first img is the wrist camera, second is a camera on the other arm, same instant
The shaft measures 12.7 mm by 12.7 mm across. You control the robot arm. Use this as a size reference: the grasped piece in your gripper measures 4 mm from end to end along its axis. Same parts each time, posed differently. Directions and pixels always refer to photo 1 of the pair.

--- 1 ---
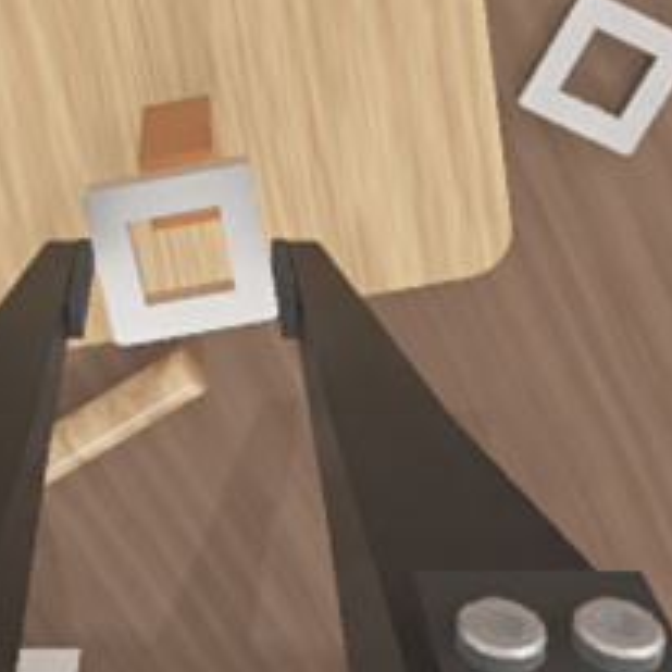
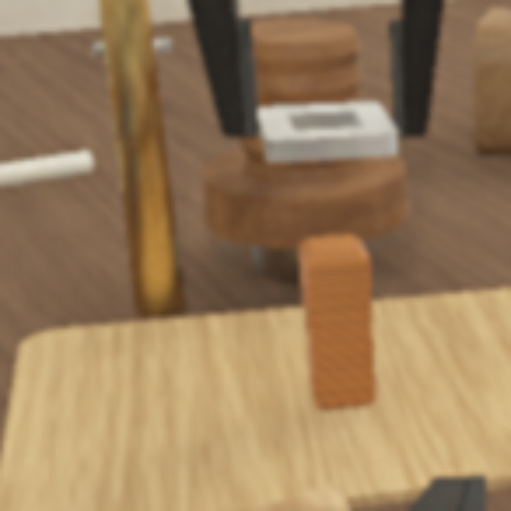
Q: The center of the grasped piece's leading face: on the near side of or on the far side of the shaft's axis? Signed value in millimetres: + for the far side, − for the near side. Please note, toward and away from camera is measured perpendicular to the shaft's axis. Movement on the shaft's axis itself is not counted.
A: 0
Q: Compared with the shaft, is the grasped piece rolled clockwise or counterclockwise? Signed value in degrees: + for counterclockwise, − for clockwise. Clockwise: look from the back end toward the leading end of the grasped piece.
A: 0
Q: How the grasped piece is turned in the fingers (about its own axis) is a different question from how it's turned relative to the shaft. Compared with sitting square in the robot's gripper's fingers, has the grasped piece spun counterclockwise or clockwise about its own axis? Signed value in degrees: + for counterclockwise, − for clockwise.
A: 11
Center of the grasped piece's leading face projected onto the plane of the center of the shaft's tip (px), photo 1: [181, 194]
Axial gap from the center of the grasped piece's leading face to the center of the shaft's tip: 21 mm

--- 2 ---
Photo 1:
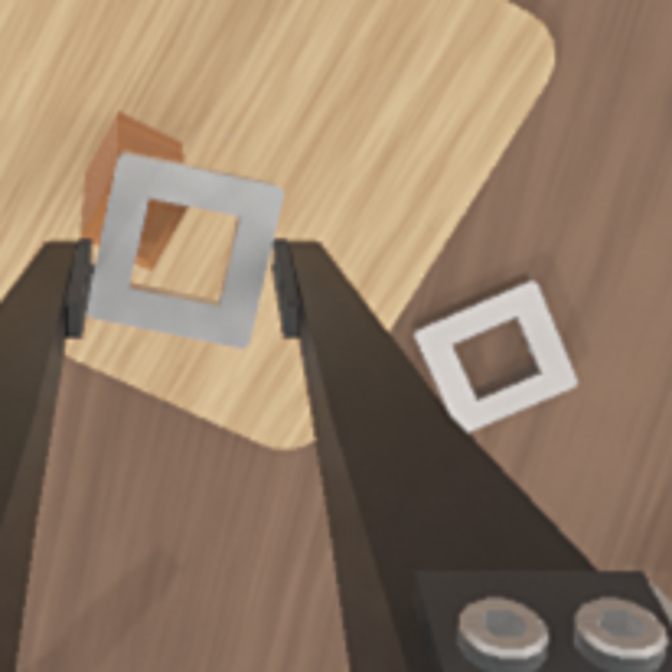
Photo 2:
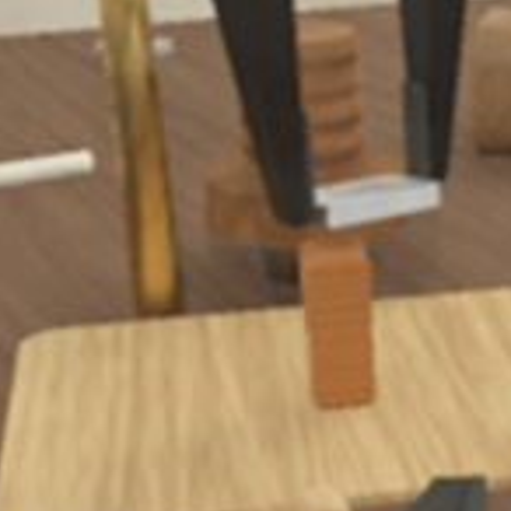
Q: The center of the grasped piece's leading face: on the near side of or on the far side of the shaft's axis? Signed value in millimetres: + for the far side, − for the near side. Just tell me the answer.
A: 2
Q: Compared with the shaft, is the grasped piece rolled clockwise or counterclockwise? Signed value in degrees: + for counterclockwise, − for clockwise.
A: 15
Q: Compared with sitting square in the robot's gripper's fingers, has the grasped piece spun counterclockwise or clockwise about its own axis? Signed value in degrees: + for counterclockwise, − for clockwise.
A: -12
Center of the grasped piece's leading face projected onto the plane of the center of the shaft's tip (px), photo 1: [181, 232]
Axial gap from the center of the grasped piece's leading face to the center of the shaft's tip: 6 mm

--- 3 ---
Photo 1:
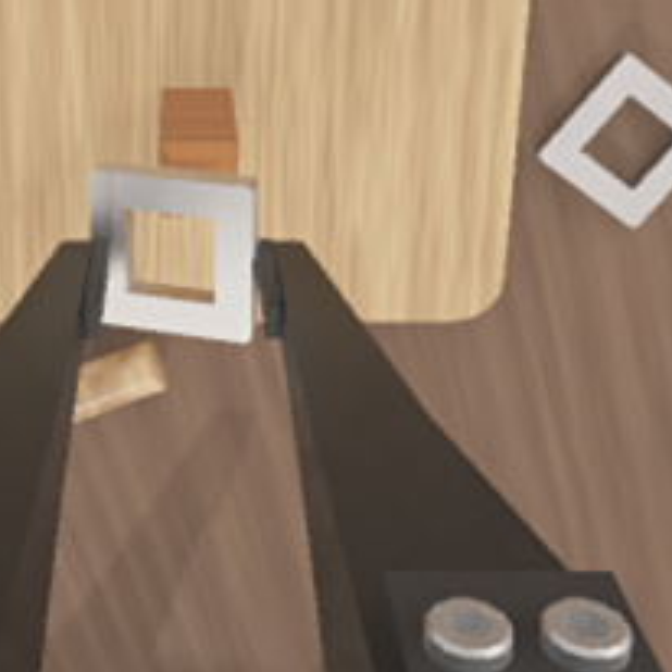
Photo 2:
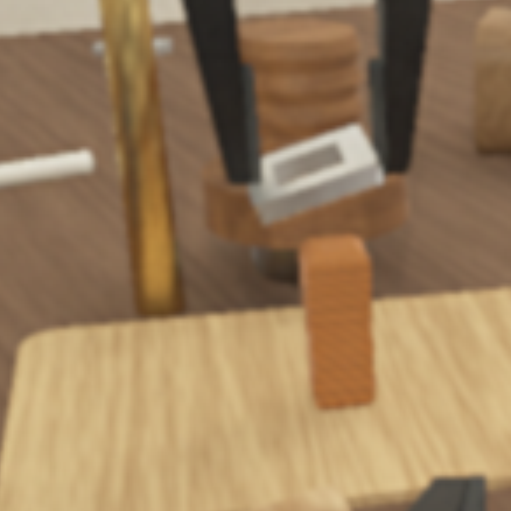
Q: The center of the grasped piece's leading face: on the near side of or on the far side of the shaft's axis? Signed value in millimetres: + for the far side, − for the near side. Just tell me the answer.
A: 4
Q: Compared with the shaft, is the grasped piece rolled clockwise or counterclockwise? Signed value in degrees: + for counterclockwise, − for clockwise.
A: 0
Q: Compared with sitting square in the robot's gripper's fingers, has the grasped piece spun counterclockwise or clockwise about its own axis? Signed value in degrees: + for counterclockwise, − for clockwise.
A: 0
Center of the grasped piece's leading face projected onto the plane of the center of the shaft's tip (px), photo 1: [178, 210]
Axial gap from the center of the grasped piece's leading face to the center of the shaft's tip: 14 mm

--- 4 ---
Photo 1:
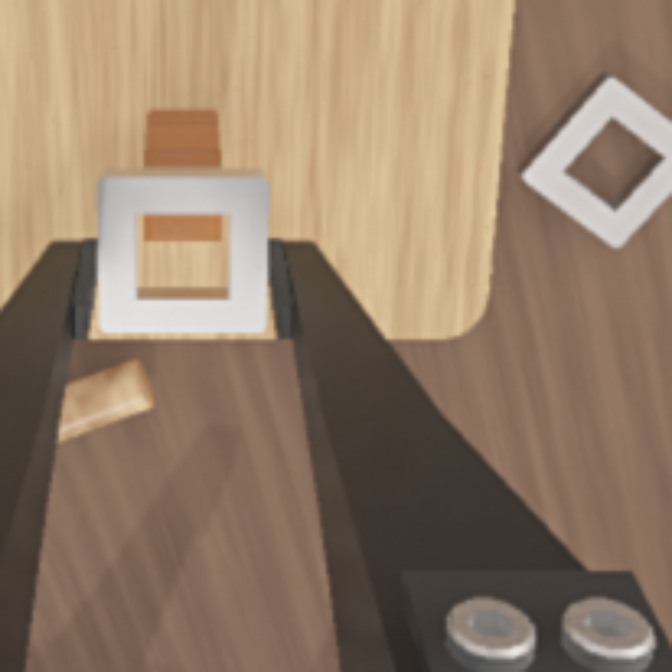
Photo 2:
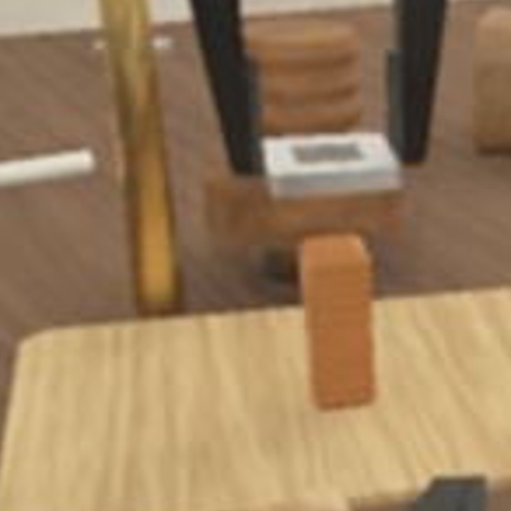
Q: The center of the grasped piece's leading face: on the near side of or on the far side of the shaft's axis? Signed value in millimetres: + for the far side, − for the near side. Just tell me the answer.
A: 0
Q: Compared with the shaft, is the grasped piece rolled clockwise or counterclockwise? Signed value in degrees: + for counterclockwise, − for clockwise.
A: 0
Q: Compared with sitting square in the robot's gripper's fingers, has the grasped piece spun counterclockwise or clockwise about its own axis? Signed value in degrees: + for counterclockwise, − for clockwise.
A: 0
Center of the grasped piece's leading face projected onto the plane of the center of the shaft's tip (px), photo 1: [182, 209]
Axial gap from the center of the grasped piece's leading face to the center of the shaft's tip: 14 mm

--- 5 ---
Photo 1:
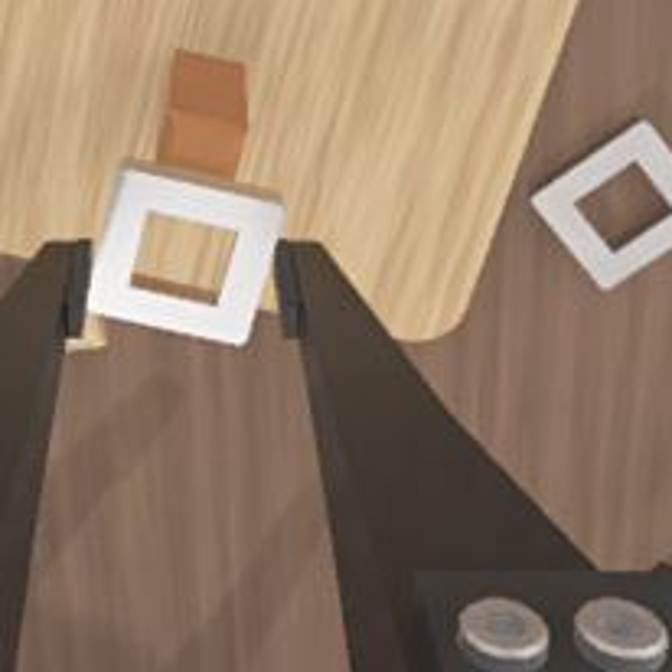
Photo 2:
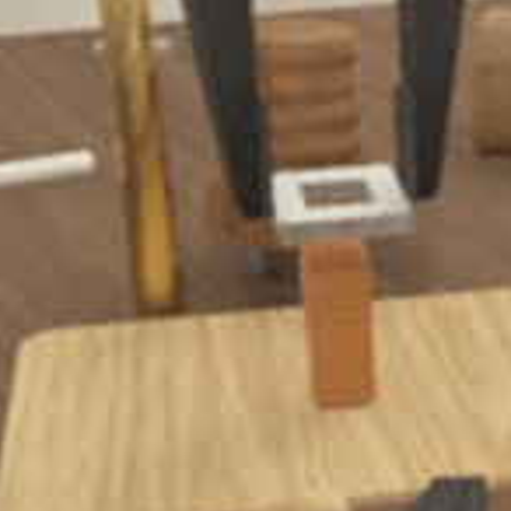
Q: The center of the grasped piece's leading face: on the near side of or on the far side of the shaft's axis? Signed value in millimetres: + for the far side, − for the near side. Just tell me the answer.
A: 9
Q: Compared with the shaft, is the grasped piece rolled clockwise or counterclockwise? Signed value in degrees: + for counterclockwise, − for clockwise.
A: 0
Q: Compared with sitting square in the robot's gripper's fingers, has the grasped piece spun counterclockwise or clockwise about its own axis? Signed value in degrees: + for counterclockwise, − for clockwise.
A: -13
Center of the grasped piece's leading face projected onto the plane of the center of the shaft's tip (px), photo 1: [186, 217]
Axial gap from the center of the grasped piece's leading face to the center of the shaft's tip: 9 mm

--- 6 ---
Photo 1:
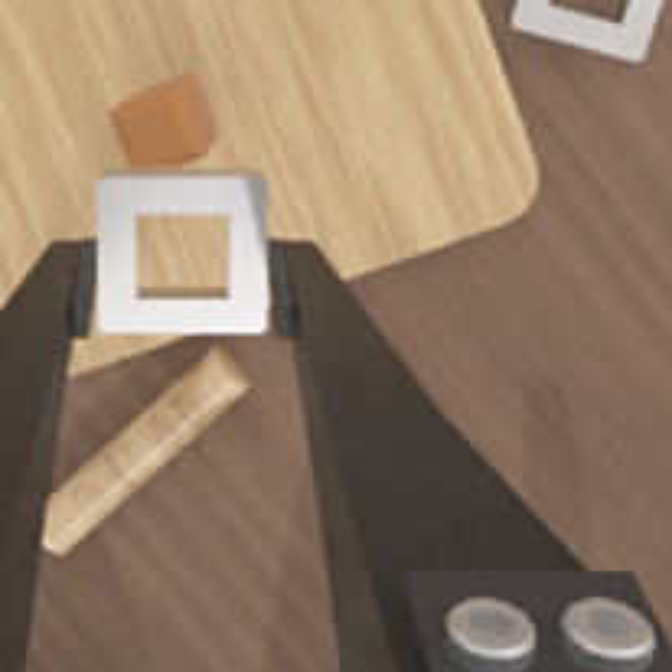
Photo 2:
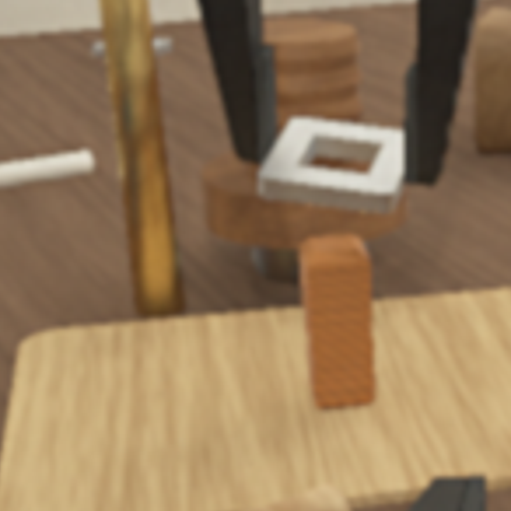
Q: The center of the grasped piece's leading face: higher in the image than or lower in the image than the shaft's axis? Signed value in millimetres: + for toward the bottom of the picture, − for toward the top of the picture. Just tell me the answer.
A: 14
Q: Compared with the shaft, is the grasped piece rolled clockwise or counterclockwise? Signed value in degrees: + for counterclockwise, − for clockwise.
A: -22
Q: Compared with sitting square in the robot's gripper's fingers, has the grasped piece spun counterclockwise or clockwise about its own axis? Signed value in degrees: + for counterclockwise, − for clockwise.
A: 0
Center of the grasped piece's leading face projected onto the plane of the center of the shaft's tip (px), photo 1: [192, 220]
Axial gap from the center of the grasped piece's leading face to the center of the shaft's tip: 19 mm
